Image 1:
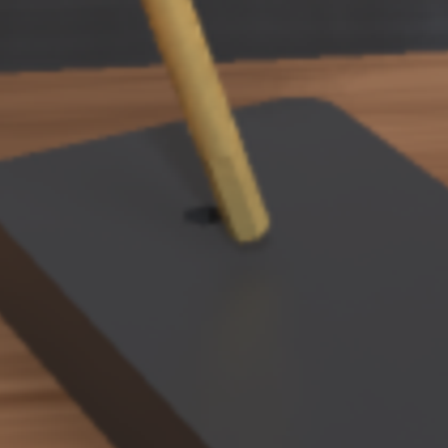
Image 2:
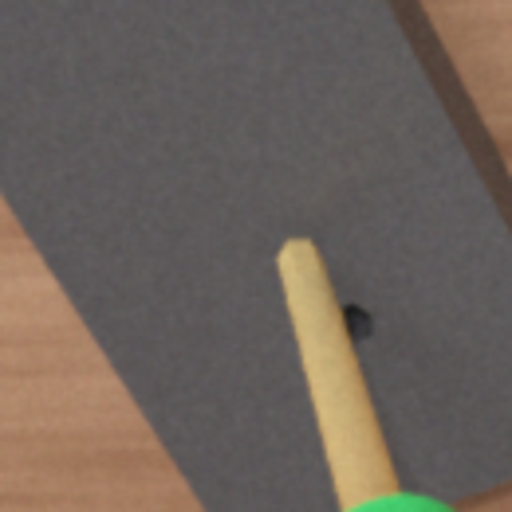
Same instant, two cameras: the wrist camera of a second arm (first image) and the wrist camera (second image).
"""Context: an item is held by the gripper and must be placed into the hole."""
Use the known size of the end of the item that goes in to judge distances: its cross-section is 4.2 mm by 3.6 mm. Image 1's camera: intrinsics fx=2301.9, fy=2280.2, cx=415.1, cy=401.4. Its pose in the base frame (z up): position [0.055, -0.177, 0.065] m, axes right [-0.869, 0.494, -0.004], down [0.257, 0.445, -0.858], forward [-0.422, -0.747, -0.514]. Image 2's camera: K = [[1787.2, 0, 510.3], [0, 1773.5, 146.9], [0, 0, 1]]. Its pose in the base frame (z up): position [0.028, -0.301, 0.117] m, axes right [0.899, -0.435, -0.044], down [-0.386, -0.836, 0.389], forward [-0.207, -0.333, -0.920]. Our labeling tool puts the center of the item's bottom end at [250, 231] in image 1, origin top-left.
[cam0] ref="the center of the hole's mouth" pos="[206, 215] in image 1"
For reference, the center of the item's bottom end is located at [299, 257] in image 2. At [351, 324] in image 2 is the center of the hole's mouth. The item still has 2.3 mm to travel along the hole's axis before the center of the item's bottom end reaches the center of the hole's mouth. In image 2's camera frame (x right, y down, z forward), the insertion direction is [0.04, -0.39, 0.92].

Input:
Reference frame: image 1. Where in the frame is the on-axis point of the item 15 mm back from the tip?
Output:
[203, 103]
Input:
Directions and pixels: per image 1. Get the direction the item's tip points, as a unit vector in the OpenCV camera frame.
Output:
[0.24, 0.75, 0.61]
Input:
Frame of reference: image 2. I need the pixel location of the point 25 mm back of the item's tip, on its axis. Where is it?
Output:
[327, 354]
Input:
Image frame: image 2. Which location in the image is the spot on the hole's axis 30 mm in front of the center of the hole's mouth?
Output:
[306, 495]
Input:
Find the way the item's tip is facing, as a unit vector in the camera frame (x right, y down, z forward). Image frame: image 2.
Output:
[-0.21, -0.27, 0.94]
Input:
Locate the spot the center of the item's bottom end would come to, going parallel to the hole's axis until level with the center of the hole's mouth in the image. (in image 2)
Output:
[302, 246]
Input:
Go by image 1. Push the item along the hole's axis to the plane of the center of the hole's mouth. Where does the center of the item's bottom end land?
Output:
[251, 251]
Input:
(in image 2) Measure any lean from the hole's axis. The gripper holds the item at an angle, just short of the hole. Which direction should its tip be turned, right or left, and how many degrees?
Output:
Right, 12 degrees
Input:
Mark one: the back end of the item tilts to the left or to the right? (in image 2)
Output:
right
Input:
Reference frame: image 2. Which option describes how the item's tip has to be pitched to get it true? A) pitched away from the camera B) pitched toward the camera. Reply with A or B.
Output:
B
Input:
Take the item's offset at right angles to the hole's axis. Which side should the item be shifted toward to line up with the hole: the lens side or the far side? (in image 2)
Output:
the far side
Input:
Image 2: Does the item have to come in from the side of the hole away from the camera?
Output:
No
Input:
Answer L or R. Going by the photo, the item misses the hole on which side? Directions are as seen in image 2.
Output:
L
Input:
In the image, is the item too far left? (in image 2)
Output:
Yes
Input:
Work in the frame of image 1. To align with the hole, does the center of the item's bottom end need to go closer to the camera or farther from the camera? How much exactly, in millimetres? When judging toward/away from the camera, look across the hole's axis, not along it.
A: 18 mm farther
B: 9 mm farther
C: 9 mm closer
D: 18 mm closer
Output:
B
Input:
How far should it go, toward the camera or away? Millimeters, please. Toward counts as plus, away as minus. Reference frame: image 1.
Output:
-9 mm
